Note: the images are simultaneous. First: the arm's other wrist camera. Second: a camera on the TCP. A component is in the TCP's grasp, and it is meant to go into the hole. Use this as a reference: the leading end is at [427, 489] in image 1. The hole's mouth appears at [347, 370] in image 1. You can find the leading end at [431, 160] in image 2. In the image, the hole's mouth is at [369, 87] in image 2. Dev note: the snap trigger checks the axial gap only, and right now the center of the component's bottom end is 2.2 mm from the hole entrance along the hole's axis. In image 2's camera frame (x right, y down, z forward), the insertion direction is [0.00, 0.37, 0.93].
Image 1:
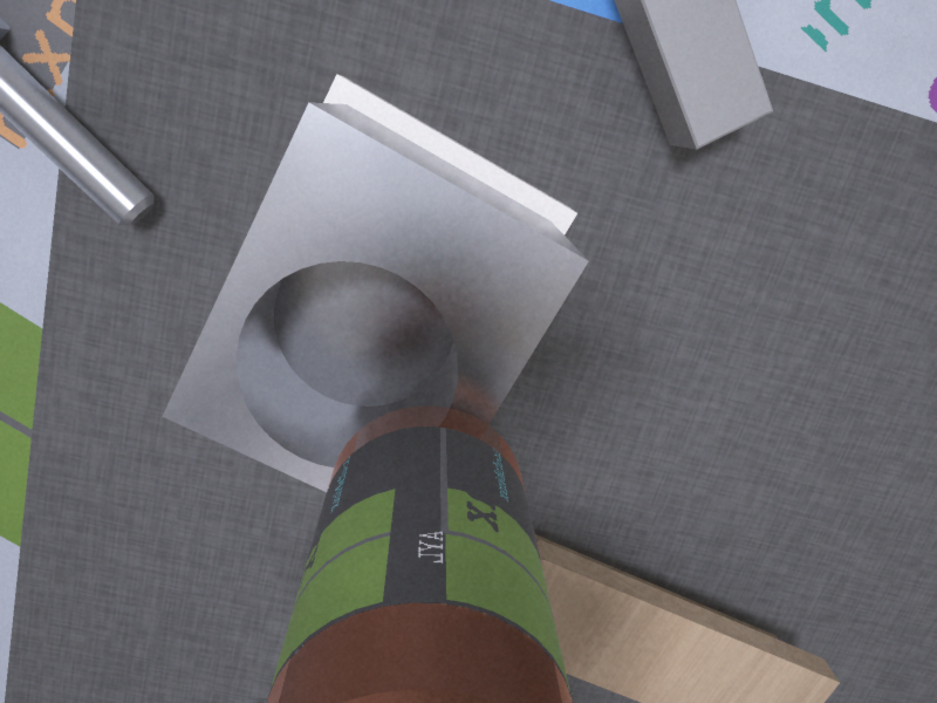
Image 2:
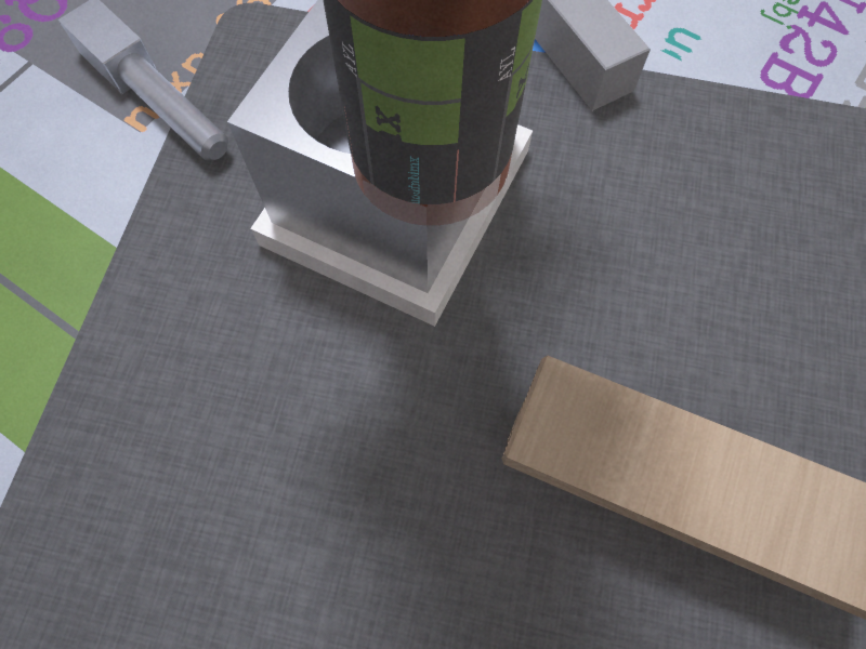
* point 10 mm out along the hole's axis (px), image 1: [341, 386]
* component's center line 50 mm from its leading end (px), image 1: [422, 644]
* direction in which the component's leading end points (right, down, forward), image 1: [-0.04, -0.32, 0.95]
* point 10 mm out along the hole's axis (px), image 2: [366, 62]
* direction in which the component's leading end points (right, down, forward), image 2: [-0.01, 0.36, 0.93]
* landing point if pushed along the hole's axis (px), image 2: [431, 165]
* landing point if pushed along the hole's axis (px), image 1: [427, 485]
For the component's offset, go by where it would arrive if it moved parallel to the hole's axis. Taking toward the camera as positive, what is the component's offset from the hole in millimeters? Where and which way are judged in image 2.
28.8 mm
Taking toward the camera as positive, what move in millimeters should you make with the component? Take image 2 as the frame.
-28.8 mm
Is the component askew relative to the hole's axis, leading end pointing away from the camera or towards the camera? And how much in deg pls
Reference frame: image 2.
0°
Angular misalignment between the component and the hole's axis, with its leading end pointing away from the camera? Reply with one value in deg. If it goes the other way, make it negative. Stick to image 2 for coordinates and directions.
0
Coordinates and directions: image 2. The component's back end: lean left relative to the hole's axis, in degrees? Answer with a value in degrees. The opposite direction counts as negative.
0
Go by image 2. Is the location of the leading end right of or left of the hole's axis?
right
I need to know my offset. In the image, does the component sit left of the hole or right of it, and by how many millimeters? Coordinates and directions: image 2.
Right of it, 16.0 mm
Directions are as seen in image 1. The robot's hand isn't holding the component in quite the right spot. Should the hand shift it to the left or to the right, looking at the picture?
It should shift it to the left.
